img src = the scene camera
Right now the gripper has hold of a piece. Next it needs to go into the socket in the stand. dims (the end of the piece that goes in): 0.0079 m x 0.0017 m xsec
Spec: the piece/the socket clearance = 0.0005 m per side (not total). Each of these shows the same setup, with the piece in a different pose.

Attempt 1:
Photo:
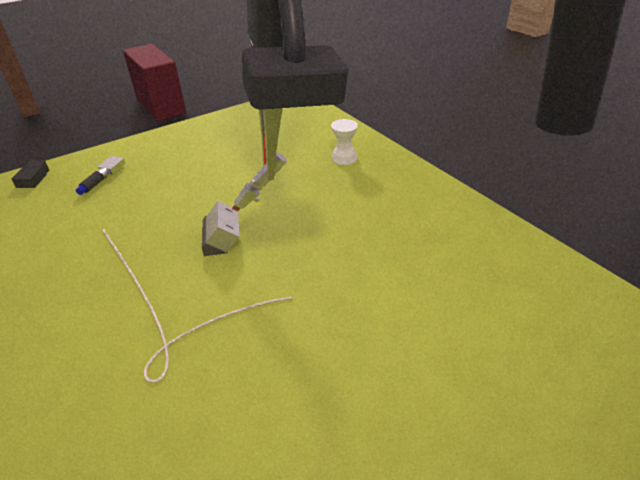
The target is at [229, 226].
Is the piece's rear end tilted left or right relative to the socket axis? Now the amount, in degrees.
Right, 4 deg
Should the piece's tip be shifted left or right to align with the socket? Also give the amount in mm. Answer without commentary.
Right, 6.5 mm
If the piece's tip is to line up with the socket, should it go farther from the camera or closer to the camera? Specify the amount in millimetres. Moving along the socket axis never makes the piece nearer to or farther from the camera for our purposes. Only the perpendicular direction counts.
Farther, 3.2 mm

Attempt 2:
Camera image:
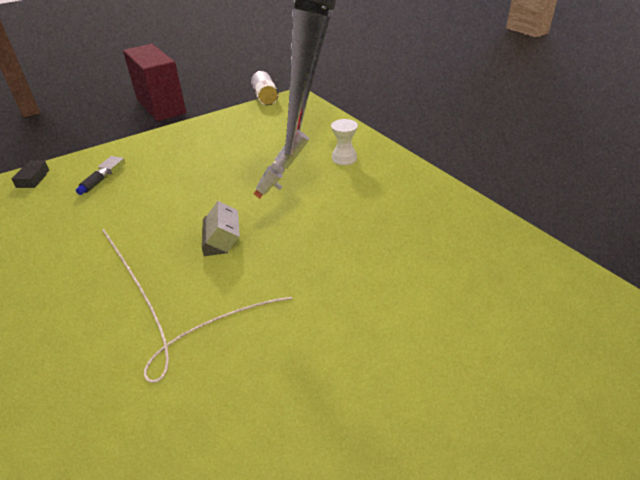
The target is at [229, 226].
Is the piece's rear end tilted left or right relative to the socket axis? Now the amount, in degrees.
Left, 1 deg
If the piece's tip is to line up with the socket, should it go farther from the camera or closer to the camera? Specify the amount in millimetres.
Farther, 15.7 mm

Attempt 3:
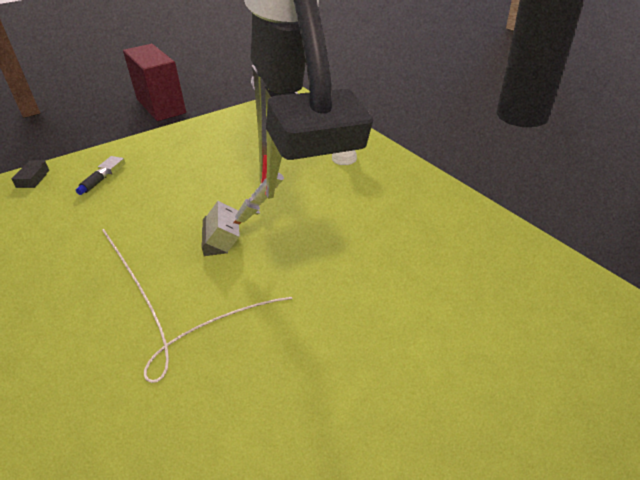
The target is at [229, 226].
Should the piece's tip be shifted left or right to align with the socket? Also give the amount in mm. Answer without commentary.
Left, 2.9 mm
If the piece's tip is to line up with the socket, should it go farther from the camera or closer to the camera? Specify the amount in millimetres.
Closer, 1.9 mm

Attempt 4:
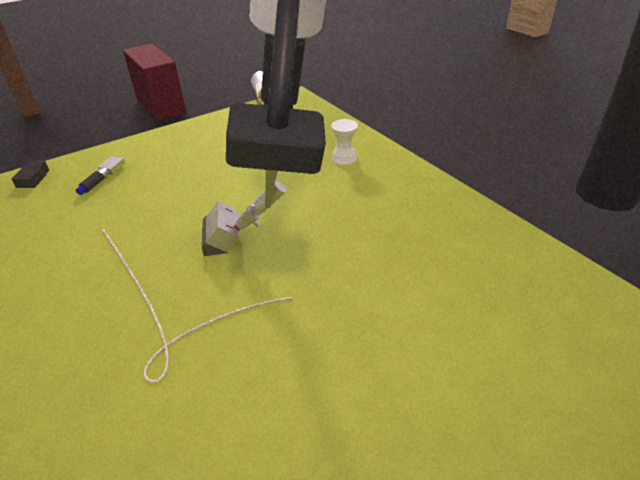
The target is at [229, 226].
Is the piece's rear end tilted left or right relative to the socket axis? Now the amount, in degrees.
Right, 7 deg
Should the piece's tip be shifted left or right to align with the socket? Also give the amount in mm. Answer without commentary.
Left, 6.1 mm
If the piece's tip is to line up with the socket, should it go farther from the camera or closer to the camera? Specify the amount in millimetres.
Closer, 3.1 mm

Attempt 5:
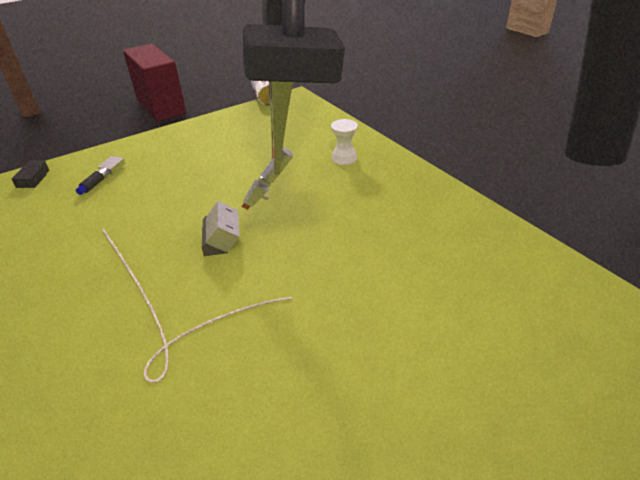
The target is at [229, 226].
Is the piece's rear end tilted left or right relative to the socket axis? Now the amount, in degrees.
0 deg
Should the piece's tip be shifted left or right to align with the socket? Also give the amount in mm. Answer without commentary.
0.0 mm
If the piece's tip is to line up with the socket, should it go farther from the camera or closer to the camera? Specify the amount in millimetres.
0.0 mm

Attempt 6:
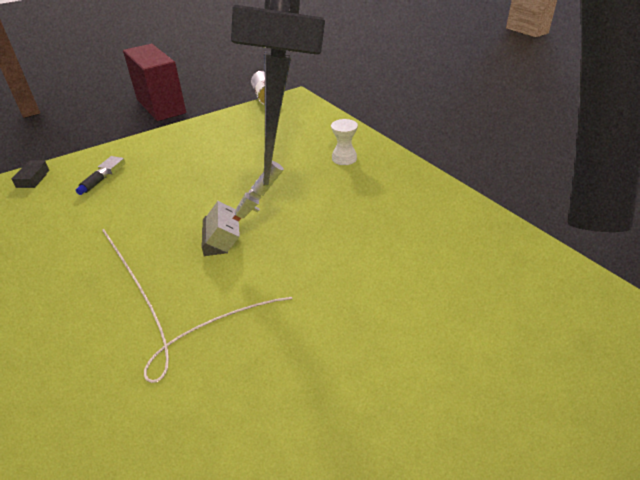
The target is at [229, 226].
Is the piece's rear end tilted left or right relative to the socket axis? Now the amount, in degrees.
0 deg
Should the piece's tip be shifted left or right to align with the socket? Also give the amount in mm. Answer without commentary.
Left, 0.1 mm
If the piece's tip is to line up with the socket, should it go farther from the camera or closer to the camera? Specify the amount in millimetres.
Closer, 0.4 mm

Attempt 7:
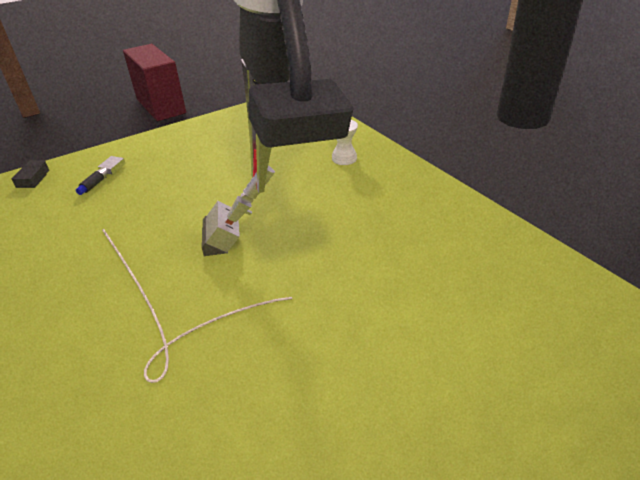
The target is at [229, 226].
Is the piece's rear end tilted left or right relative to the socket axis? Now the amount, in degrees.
Left, 1 deg
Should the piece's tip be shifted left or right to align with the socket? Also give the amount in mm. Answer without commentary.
Right, 3.3 mm
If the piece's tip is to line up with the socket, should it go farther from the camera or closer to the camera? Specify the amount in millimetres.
Farther, 1.5 mm

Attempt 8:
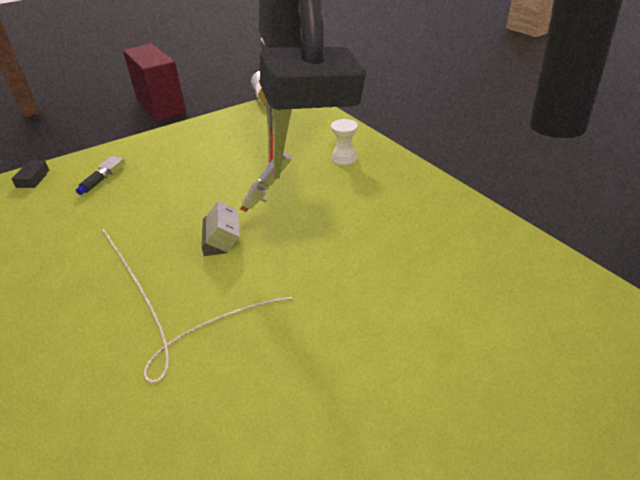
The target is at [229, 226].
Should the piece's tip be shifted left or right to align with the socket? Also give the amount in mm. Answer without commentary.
Left, 0.2 mm
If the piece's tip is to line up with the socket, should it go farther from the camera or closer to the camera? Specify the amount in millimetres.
Farther, 0.2 mm
